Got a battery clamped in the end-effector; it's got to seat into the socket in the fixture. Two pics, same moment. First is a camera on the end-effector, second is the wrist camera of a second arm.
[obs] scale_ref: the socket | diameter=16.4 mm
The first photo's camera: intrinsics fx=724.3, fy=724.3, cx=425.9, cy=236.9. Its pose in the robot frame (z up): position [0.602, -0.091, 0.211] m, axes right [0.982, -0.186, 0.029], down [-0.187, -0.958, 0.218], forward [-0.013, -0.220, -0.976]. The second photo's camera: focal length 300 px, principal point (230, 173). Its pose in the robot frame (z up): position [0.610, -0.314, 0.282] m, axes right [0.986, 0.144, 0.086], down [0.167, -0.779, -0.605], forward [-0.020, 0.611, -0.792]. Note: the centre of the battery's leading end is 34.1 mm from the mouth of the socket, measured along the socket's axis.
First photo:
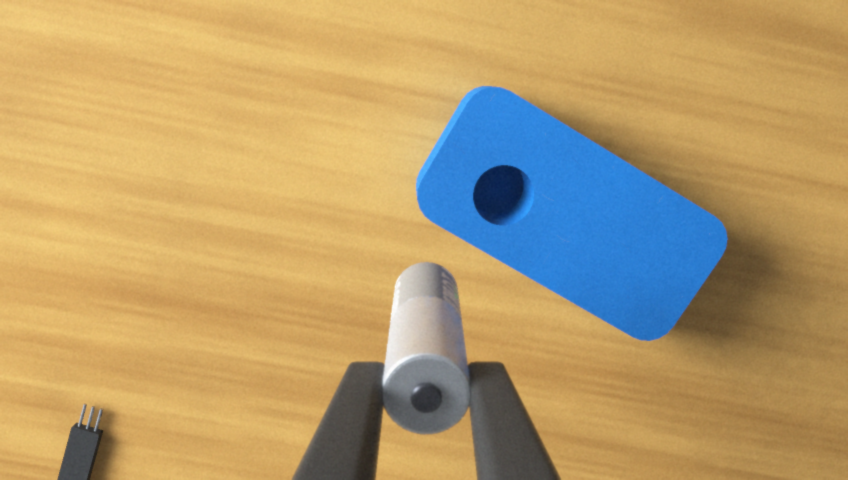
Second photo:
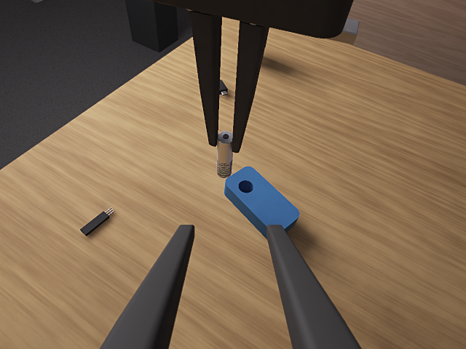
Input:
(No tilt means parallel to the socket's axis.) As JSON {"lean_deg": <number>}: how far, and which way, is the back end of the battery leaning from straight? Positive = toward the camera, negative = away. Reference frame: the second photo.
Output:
{"lean_deg": 2.0}
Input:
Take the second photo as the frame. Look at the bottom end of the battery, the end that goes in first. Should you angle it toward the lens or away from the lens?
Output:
toward
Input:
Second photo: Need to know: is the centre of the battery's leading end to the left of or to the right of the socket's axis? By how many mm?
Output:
left, 24 mm
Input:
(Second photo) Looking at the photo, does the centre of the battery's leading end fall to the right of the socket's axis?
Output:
no
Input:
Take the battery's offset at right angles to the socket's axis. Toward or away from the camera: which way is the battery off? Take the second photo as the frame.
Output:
Toward the camera
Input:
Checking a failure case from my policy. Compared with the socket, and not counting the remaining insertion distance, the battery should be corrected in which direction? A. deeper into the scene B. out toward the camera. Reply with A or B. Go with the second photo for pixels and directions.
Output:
A
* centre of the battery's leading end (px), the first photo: (426, 291)
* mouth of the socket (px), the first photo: (503, 195)
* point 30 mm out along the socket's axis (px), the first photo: (521, 216)
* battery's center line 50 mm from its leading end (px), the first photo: (426, 395)
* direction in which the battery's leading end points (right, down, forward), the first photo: [0.00, -0.26, 0.97]
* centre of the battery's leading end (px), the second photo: (224, 172)
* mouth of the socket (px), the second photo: (245, 186)
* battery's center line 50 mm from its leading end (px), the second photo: (225, 136)
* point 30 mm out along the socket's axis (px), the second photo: (249, 169)
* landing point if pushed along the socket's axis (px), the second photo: (221, 191)
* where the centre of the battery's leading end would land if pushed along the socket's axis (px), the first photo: (422, 255)
